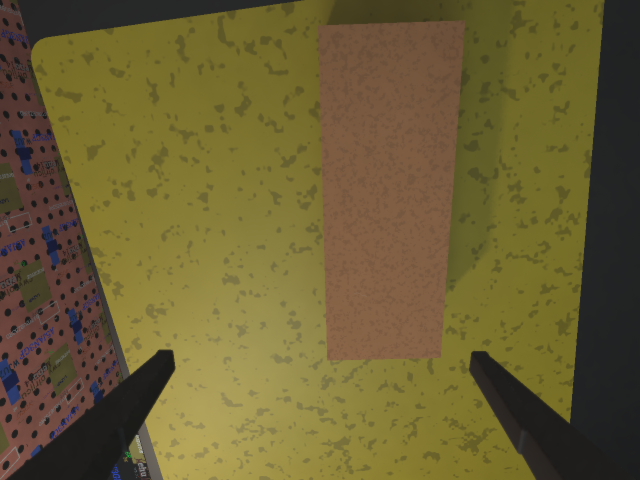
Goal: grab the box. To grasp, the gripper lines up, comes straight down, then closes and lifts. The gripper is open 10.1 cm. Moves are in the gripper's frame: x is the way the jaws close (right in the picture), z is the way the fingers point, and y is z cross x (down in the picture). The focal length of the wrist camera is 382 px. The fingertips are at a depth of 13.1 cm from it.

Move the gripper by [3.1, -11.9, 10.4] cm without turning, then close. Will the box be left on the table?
No

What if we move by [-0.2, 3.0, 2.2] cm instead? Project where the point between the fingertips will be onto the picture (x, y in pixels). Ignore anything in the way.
[316, 390]

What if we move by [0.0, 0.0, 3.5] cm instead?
[322, 311]

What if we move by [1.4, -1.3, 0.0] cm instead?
[363, 327]

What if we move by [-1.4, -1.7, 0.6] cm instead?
[281, 307]
